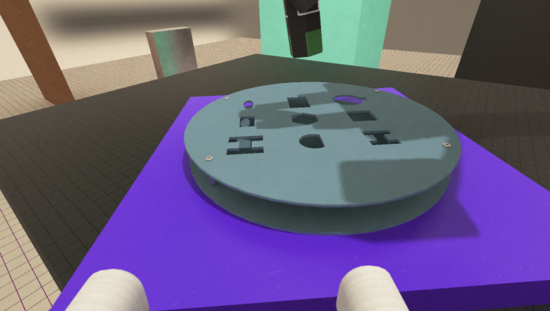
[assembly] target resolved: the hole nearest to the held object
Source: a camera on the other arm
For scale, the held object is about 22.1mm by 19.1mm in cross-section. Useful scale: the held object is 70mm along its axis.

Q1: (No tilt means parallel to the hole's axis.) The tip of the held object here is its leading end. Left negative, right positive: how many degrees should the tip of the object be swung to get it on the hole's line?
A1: -8.8°
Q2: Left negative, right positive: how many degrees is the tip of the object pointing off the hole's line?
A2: 8.8°
